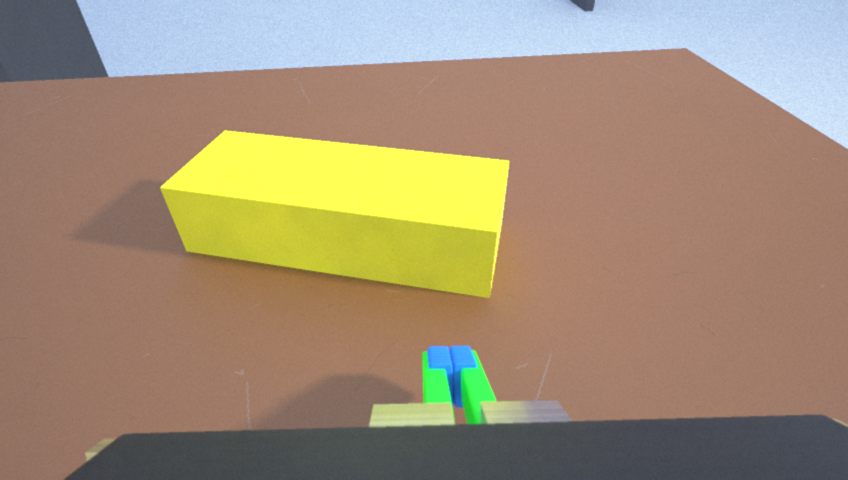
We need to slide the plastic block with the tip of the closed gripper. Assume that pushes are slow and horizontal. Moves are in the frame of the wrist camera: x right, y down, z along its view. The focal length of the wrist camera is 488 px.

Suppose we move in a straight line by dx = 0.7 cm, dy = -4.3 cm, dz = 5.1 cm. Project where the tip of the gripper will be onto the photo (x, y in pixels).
(458, 233)

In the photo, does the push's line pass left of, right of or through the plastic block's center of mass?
Right of it

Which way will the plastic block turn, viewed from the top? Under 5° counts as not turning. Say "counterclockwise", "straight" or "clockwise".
counterclockwise
